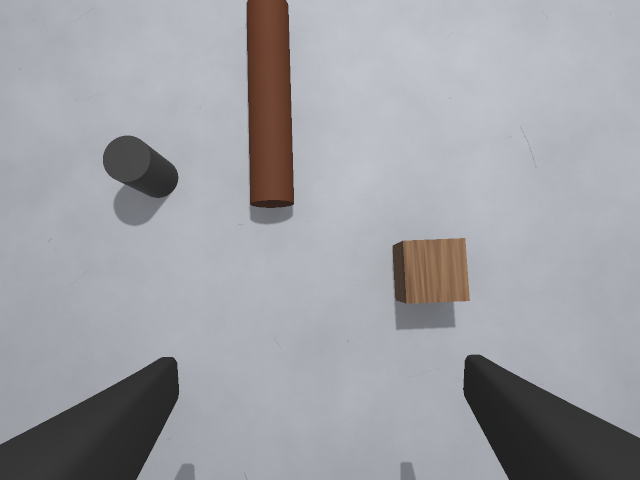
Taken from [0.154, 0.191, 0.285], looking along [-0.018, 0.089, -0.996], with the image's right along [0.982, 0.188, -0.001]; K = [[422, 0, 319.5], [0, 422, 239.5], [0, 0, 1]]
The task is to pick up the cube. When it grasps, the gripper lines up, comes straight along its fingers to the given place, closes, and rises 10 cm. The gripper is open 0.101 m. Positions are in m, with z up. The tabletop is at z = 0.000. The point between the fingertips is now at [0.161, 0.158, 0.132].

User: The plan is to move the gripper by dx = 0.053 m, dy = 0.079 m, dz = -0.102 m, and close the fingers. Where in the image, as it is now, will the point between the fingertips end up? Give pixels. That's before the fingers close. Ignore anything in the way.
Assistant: [430, 224]

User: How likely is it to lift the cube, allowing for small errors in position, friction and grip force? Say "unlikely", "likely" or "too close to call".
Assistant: too close to call
